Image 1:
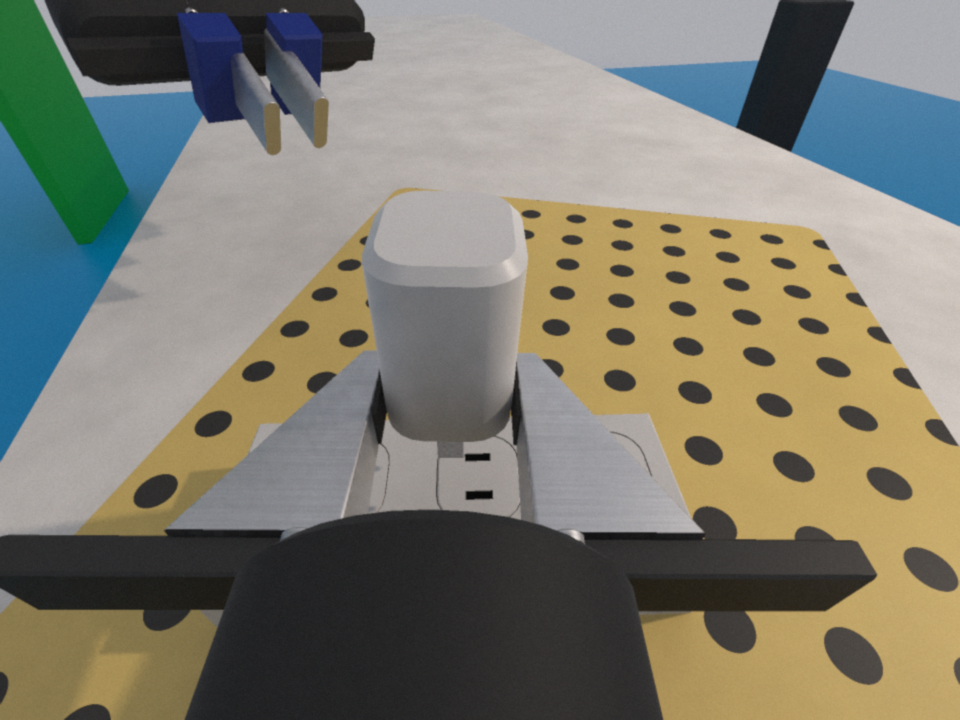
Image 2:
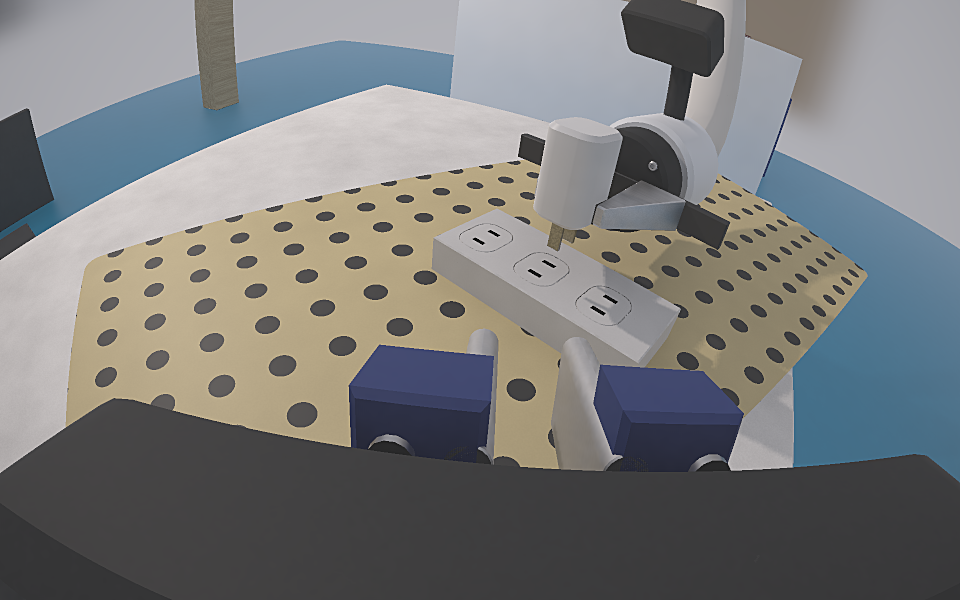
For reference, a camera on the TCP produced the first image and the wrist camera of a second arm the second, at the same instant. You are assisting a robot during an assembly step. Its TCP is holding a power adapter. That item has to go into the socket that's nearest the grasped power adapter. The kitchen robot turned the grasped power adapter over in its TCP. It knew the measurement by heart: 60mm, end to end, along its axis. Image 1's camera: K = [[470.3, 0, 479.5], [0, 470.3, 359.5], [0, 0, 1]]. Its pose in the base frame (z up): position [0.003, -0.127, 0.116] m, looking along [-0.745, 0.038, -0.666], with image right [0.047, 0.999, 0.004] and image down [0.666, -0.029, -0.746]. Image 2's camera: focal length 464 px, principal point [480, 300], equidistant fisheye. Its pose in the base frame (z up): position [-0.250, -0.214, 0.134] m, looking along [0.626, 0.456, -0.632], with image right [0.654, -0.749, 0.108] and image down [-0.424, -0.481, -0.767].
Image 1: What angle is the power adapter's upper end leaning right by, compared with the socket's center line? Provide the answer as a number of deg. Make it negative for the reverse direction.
1.3

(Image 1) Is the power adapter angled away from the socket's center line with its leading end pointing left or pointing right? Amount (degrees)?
1.3° left

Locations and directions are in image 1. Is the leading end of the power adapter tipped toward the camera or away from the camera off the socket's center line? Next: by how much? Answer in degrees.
2.2° away

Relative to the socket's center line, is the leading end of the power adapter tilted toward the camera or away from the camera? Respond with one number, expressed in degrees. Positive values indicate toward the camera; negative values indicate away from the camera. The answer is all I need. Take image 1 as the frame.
-2.2

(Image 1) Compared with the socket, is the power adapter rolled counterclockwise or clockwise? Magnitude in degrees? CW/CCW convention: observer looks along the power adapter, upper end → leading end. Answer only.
1.8° clockwise

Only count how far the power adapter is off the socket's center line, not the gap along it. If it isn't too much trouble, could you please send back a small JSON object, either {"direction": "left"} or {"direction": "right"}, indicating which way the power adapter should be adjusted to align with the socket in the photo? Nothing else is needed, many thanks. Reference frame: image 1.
{"direction": "right"}

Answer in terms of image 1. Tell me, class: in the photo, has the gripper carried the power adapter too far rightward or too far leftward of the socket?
It has carried it too far leftward.

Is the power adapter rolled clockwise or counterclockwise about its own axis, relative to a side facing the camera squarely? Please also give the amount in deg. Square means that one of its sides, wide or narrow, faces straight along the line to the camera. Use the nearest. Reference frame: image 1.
3.1° clockwise
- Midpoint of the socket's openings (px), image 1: [478, 475]
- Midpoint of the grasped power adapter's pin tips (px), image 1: [451, 435]
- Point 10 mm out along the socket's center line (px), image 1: [478, 454]
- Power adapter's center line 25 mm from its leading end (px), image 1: [450, 367]
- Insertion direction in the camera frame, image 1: [0.00, 0.75, 0.67]
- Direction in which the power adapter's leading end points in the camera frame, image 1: [-0.03, 0.72, 0.69]
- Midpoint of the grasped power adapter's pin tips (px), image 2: [560, 244]
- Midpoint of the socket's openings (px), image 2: [542, 268]
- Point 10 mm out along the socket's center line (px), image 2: [545, 252]
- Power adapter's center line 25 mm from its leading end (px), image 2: [571, 197]
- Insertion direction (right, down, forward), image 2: [-0.11, 0.77, 0.63]
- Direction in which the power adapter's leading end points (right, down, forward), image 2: [-0.12, 0.79, 0.60]
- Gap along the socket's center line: 18.1 mm
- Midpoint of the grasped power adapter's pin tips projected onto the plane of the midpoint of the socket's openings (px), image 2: [553, 274]
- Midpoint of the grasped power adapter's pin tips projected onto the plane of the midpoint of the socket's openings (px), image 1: [454, 476]
